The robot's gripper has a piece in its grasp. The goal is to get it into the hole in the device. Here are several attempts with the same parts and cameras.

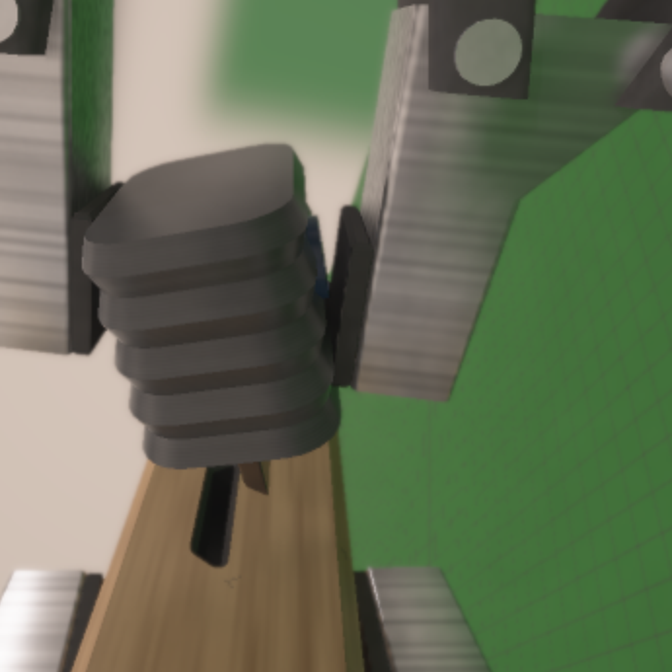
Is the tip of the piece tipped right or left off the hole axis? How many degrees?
Right, 12°

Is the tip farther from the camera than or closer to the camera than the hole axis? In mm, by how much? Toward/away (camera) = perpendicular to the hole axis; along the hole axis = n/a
Closer, 4 mm

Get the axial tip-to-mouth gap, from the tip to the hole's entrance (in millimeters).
13 mm

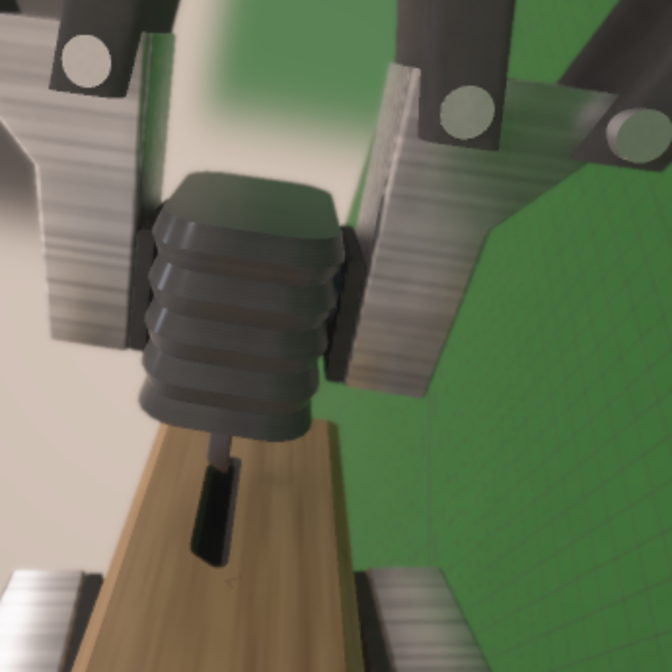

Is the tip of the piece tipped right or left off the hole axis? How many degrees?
Left, 7°

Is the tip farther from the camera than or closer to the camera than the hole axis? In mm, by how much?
Farther, 4 mm

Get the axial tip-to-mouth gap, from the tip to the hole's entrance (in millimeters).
8 mm

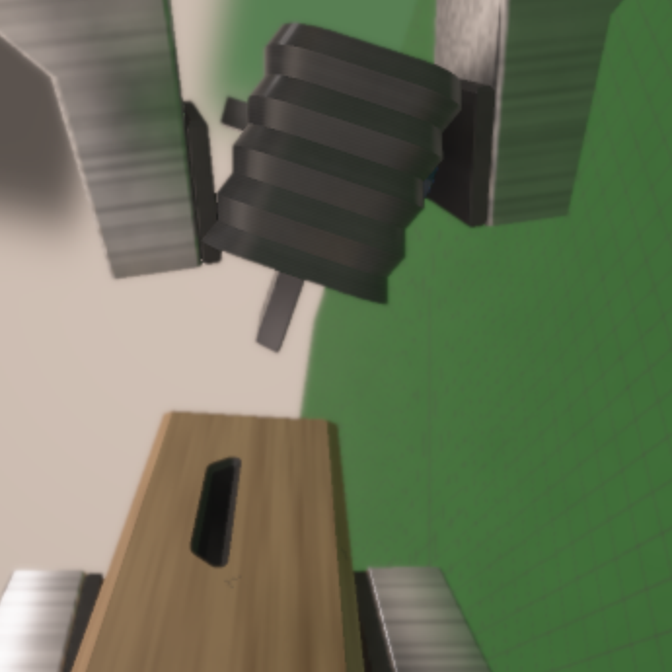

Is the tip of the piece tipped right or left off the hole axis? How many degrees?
Left, 18°

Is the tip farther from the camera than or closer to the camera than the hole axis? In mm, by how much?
0 mm

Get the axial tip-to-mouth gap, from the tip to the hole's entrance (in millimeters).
24 mm

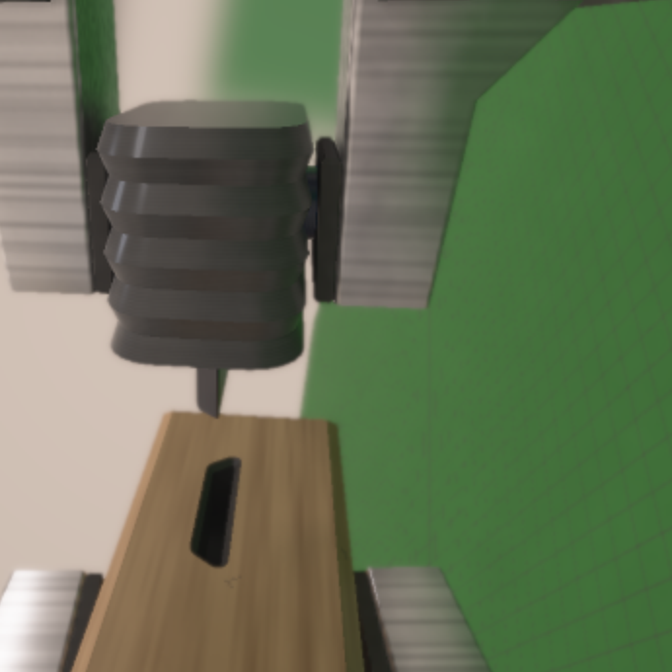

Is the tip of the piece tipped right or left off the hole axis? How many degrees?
0°

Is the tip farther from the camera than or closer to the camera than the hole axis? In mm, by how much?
0 mm

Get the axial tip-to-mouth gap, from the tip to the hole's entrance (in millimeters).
18 mm
